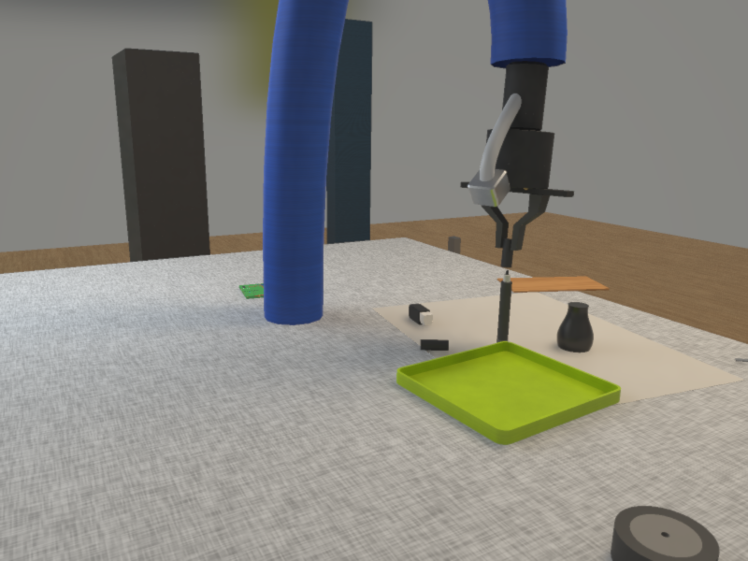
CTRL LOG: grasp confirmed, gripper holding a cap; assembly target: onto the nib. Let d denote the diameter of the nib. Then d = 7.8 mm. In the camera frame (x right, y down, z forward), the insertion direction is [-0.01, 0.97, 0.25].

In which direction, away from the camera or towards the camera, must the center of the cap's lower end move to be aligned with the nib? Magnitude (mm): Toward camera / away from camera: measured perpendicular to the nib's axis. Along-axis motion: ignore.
Can't tell exactly from this view: somewhere between 3 mm towards and 17 mm away. I'd look again from closer, or from another side.
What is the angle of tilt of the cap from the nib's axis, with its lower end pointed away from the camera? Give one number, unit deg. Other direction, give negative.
-6
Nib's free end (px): (507, 270)
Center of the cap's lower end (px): (506, 267)
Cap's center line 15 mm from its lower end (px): (507, 253)
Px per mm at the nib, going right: 1.0
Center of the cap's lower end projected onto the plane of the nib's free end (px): (505, 270)
